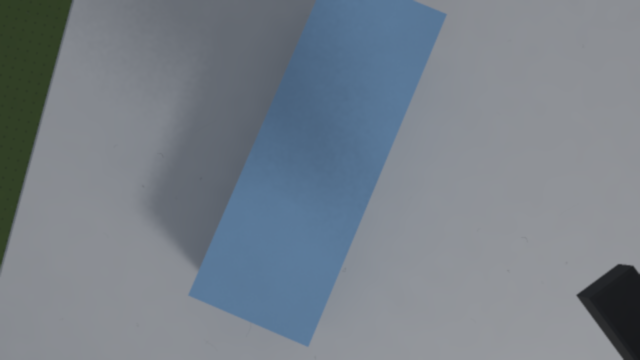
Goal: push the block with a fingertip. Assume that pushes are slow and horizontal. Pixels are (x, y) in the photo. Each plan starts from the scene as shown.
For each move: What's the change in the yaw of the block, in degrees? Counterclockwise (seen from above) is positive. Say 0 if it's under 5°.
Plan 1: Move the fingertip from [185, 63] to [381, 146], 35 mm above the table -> -41
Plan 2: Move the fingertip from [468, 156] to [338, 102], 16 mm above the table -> 32
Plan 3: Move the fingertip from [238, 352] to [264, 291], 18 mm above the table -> 0
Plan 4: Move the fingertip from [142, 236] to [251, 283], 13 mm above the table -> 22
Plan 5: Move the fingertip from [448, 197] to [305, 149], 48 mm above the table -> 0
